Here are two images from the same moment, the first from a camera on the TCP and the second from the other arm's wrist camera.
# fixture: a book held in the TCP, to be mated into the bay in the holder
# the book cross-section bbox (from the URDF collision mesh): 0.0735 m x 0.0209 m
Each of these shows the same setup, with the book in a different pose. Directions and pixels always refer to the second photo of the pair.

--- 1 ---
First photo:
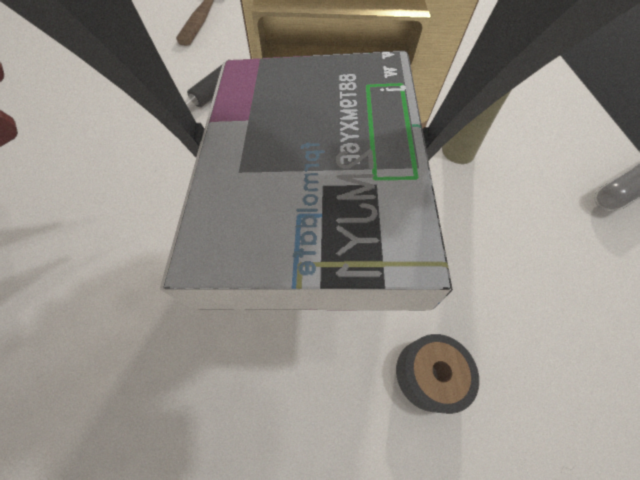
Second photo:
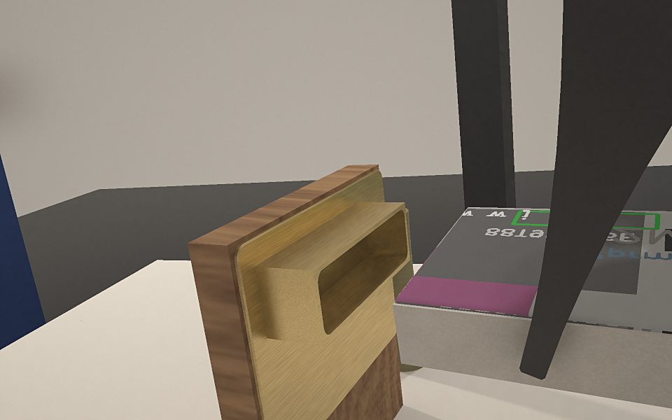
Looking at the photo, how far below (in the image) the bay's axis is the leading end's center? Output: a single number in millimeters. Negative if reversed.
2

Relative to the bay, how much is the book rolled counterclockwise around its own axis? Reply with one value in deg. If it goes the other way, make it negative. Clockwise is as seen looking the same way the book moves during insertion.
5

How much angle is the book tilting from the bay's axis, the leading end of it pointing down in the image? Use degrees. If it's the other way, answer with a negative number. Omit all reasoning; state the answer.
-1

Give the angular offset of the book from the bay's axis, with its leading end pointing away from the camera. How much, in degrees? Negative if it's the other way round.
1

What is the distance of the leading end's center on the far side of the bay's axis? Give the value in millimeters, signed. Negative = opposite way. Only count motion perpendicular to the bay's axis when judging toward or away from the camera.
-11

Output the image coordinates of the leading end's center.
(440, 274)

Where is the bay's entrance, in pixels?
(369, 264)

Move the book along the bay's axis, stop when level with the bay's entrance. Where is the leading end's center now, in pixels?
(356, 268)

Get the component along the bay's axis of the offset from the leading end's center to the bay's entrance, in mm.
31 mm

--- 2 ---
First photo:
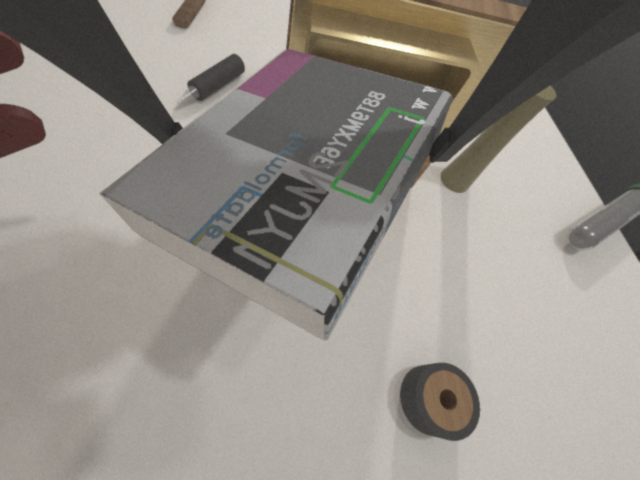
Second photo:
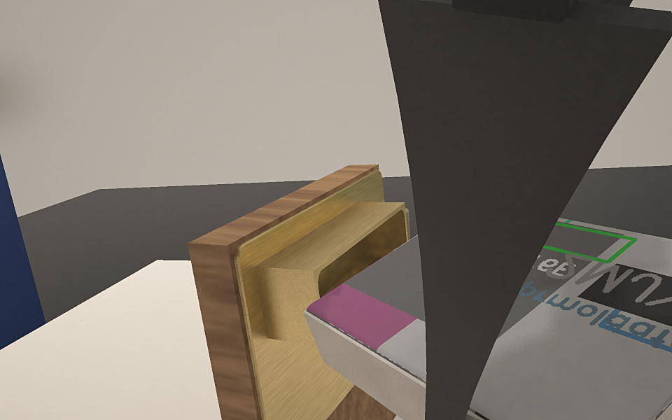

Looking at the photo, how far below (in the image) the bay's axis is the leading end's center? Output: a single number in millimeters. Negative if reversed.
3

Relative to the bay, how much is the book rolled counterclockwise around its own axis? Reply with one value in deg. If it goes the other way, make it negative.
14

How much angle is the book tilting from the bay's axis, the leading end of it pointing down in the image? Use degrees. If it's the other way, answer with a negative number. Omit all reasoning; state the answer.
-11

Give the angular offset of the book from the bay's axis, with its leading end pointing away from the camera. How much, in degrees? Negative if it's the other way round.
28

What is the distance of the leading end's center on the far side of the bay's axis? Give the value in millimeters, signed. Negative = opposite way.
-17

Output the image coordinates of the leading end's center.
(403, 276)

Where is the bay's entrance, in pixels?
(369, 264)

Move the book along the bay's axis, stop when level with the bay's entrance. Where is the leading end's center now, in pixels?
(349, 271)

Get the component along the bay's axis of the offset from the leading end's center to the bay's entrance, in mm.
20 mm

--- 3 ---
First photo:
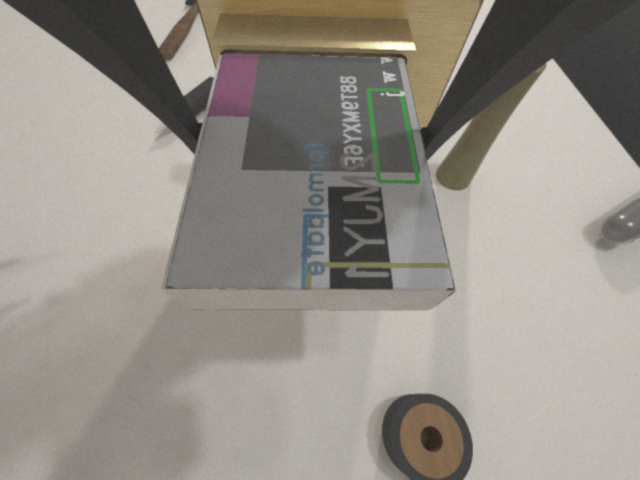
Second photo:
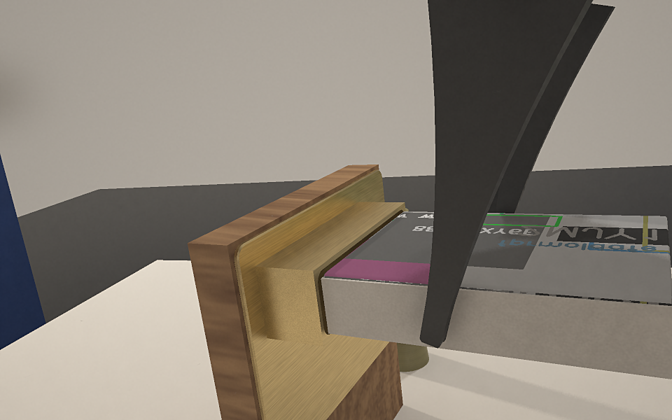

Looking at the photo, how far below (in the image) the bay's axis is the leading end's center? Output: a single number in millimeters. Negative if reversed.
0

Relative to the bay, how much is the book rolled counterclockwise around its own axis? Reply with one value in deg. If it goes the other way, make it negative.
0

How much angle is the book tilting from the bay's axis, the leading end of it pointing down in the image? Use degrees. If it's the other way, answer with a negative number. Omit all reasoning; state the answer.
0

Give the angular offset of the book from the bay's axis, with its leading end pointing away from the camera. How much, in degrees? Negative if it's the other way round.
0

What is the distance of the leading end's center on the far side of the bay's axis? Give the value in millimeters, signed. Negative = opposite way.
0

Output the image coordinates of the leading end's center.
(372, 264)

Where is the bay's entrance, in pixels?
(369, 264)

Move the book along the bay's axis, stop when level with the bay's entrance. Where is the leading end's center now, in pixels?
(369, 264)

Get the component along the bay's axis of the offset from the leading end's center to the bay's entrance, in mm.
1 mm
